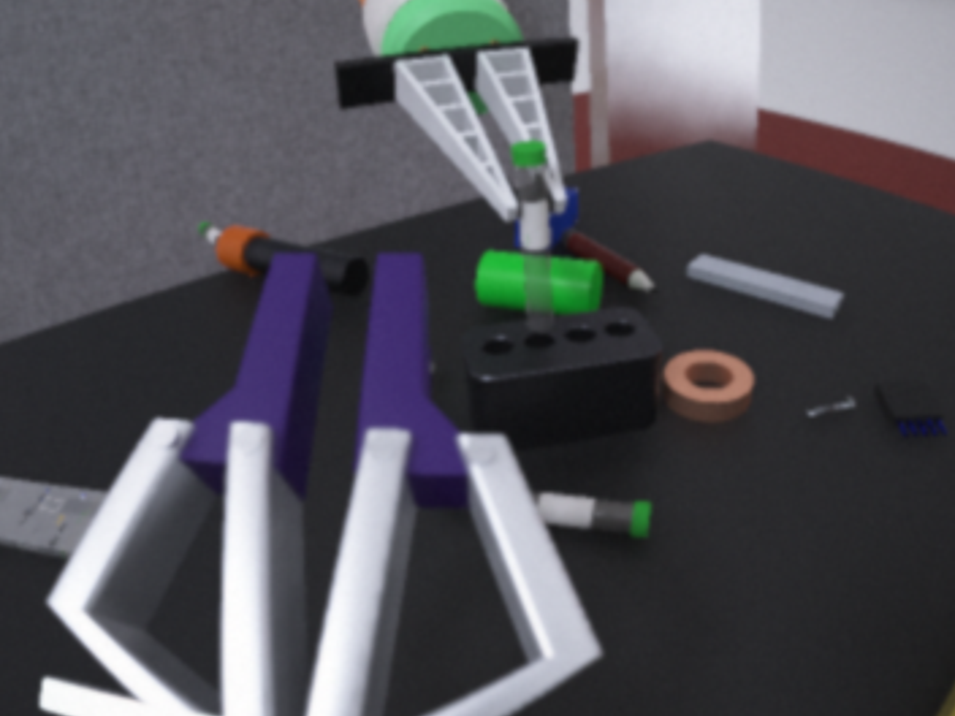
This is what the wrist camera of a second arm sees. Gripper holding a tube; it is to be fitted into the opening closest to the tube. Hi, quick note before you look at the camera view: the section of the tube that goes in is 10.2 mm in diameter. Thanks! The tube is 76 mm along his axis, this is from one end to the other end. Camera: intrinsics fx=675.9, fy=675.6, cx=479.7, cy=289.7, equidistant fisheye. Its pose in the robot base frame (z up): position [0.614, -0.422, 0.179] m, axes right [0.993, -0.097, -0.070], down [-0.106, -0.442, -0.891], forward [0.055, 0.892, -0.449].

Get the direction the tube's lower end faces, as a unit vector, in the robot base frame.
[0.04, 0.08, -1.00]
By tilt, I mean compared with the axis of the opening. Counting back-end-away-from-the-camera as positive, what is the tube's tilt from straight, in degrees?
-5 degrees
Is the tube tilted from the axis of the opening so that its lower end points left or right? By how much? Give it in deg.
right, 1 deg
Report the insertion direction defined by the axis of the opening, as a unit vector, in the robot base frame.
[0.00, 0.00, -1.00]
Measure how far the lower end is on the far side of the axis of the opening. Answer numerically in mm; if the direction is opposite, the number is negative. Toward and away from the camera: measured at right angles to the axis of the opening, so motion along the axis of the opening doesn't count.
+0.2
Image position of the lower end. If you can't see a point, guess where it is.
[540, 325]
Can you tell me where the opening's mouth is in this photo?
[539, 339]
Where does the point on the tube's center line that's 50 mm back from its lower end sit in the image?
[533, 212]
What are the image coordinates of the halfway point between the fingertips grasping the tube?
[536, 210]
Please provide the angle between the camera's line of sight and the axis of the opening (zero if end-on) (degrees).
59 deg
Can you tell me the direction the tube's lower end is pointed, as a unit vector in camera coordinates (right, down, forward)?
[0.10, 0.85, 0.52]
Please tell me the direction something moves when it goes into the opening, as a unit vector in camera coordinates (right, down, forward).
[0.07, 0.89, 0.45]
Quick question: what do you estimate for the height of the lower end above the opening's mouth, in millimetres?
6.7 mm
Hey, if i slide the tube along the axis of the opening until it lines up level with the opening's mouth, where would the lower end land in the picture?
[541, 339]
